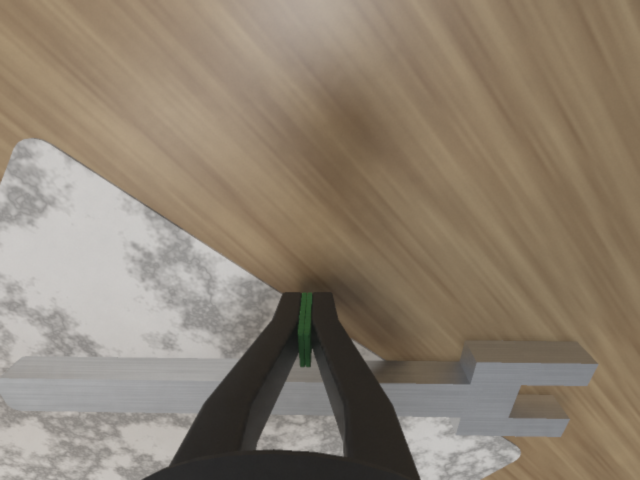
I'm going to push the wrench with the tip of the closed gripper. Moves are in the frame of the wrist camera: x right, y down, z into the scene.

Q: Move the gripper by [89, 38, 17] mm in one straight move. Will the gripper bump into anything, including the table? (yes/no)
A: yes
